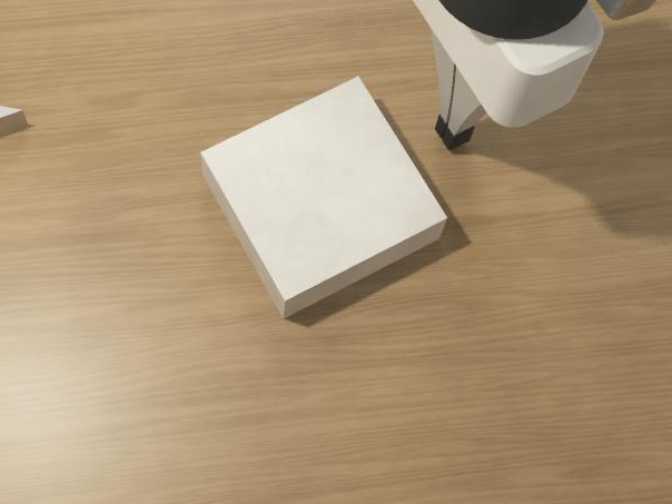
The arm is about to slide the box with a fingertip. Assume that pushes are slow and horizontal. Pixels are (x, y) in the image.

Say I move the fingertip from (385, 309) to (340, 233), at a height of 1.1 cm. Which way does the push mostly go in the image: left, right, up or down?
up

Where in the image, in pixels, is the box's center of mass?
(321, 196)

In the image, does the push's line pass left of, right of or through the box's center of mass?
Through it

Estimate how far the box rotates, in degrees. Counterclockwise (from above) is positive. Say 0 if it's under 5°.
0
